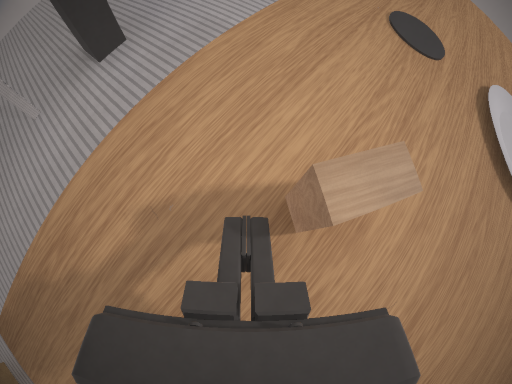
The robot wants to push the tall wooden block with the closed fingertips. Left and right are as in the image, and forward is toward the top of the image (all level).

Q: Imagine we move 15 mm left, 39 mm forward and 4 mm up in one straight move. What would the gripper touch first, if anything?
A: Nothing

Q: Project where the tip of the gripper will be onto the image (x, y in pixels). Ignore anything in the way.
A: [222, 157]

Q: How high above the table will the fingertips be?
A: 39 mm
